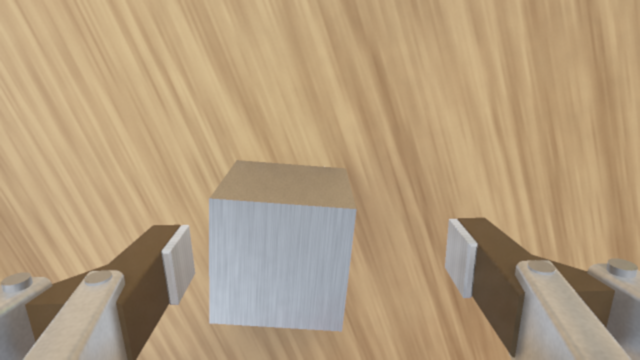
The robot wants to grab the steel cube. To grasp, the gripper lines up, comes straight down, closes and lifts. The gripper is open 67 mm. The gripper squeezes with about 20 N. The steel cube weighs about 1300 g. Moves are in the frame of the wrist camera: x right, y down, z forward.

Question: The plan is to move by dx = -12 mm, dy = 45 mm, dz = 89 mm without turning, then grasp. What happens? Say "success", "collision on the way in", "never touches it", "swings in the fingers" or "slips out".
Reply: slips out

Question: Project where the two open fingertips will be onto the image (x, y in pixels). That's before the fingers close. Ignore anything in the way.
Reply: (225, 310) and (363, 307)
